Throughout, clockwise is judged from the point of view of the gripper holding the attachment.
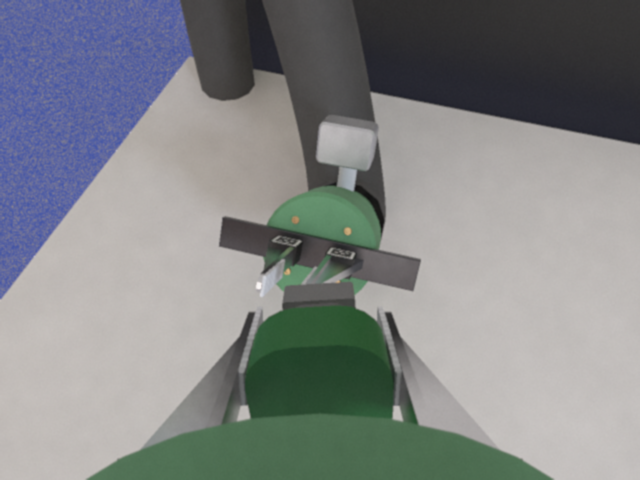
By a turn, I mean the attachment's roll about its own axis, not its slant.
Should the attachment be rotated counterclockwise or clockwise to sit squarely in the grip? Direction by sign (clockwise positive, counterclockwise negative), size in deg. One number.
4

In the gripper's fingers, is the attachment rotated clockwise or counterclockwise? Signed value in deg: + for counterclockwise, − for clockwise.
4
